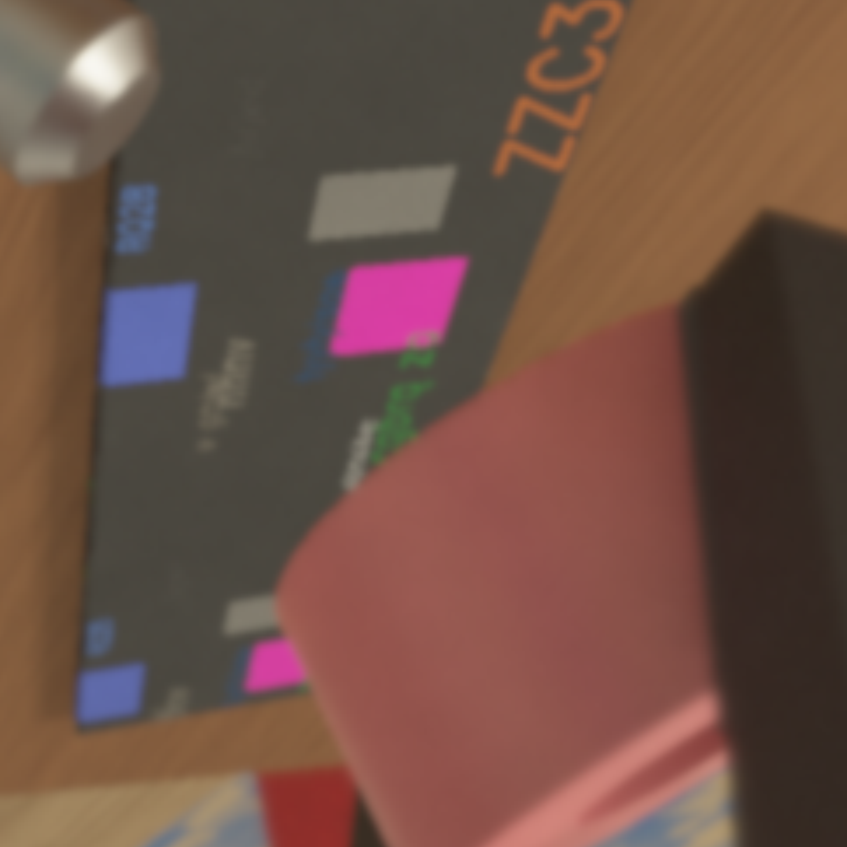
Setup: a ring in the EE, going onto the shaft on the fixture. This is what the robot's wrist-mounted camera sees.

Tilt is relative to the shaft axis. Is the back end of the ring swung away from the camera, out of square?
No

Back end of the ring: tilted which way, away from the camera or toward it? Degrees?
Toward the camera, 20°

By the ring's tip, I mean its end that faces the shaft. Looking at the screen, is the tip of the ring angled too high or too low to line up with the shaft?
Too high

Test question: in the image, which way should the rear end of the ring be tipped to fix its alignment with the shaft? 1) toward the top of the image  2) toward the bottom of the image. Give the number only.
1

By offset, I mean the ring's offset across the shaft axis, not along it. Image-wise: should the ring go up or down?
Up
